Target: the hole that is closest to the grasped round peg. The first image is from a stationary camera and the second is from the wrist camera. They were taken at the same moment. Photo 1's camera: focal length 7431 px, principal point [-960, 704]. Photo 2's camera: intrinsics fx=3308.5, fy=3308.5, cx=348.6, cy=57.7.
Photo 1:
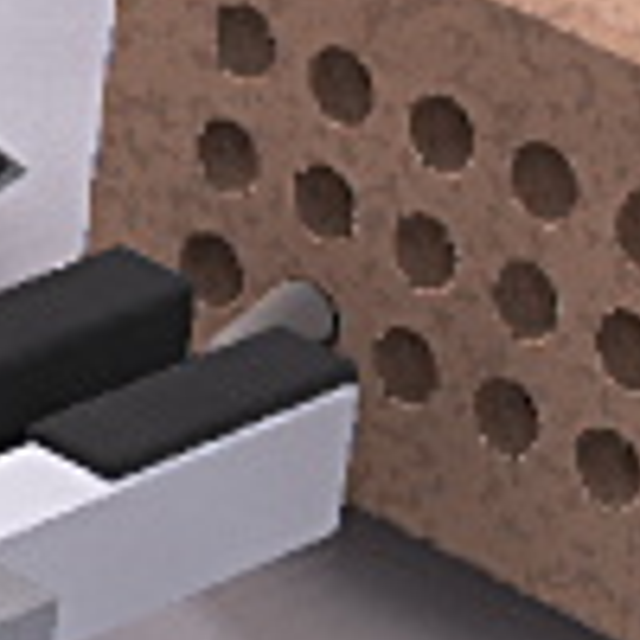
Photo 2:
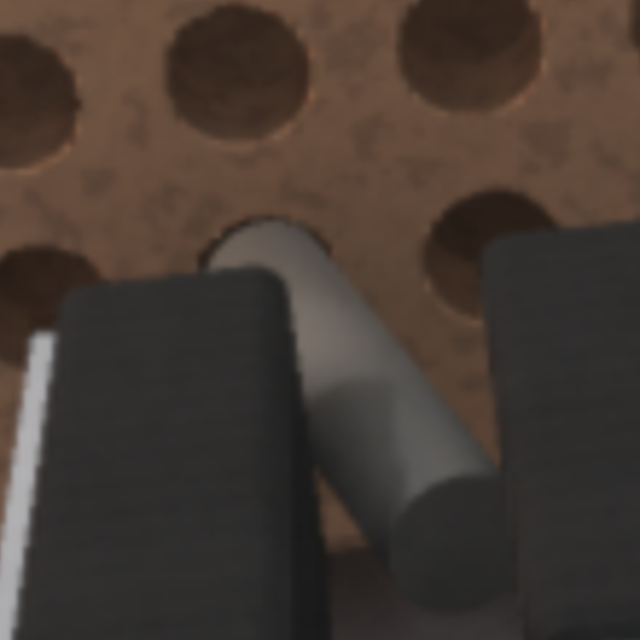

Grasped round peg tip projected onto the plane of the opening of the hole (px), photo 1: [307, 311]
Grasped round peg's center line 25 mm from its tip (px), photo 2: [434, 508]
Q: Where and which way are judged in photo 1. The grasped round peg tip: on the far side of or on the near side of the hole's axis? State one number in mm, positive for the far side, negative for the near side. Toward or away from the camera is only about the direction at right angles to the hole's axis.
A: -0.5
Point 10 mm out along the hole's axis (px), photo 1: [227, 351]
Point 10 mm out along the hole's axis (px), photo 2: [268, 384]
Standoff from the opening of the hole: 1.0 mm
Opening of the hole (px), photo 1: [306, 318]
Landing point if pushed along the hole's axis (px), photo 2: [266, 272]
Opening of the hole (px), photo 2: [268, 286]
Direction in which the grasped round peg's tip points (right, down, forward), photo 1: [0.54, -0.38, 0.75]
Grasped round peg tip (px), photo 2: [266, 281]
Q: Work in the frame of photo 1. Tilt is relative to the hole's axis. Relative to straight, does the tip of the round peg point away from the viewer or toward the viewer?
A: away
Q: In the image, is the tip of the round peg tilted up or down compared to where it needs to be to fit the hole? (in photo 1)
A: up
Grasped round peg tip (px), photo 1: [299, 314]
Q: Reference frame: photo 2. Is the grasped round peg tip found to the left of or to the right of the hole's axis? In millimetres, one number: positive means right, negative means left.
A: -0.1
